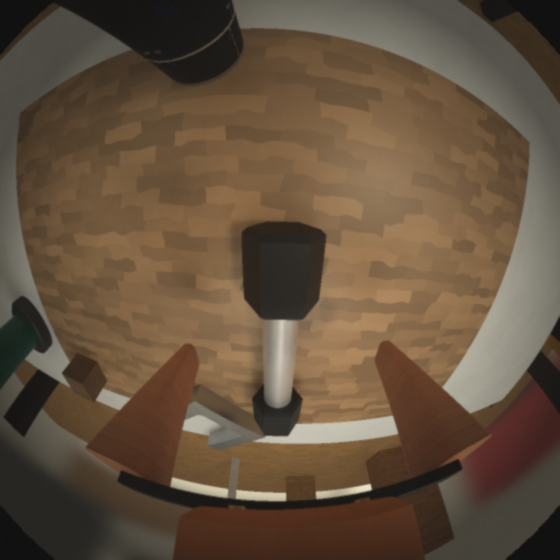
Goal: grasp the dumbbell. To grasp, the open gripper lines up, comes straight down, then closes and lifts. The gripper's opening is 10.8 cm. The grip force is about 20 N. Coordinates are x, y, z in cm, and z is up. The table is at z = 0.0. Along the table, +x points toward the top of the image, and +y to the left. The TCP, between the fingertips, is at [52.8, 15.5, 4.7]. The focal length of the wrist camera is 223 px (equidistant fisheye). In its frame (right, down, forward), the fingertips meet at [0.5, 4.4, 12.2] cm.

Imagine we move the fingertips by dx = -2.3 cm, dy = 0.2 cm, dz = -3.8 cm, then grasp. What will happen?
It's held firmly, and lifts cleanly.

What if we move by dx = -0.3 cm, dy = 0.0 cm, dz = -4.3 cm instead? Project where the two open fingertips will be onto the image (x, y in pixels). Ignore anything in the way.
[214, 317] and [356, 316]

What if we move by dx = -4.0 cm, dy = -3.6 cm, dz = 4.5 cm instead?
[257, 456] and [427, 431]

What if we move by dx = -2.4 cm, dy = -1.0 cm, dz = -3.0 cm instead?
[227, 350] and [367, 346]

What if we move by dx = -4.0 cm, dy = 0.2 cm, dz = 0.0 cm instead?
[208, 393] and [359, 391]

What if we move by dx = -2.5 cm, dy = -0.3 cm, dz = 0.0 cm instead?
[210, 380] and [372, 376]

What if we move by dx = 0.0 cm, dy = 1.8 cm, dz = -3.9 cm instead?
[189, 316] and [335, 316]

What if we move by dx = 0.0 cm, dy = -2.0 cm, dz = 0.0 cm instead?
[228, 356] and [403, 348]
